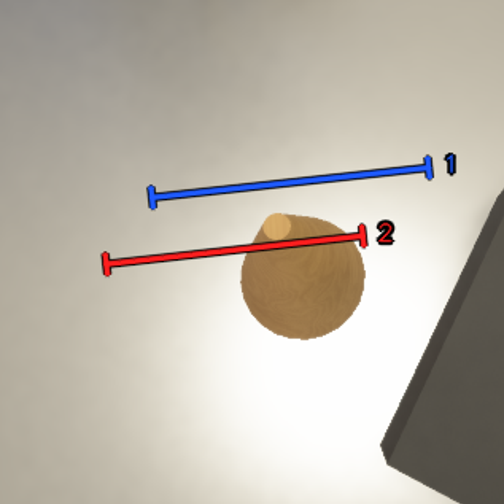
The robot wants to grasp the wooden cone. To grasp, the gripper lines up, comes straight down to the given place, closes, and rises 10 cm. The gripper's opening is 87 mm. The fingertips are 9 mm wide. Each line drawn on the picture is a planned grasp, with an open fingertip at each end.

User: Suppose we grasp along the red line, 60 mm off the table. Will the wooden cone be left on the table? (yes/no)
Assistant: no
